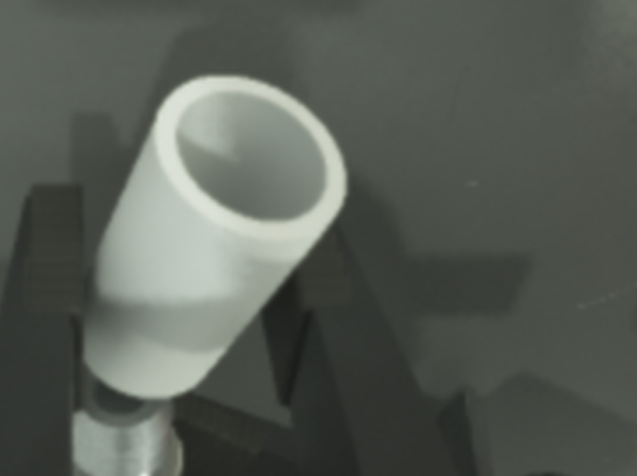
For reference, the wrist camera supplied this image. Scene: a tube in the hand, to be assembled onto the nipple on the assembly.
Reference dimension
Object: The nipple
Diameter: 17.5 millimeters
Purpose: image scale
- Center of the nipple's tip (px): (120, 393)
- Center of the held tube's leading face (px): (144, 328)
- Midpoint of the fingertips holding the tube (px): (172, 234)
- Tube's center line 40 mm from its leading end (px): (243, 168)
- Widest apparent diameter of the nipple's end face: 86 px
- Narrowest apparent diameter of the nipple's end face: 66 px
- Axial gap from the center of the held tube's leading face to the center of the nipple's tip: 14 mm
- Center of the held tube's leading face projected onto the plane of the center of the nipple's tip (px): (141, 389)
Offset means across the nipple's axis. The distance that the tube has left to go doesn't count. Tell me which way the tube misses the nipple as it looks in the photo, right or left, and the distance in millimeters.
Right, 3 millimeters
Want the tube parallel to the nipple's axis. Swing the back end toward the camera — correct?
No
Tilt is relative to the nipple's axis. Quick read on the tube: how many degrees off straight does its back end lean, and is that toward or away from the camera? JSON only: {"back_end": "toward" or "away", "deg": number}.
{"back_end": "toward", "deg": 15.8}
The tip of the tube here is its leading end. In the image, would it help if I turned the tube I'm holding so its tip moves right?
Yes
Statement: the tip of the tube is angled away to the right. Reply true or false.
false
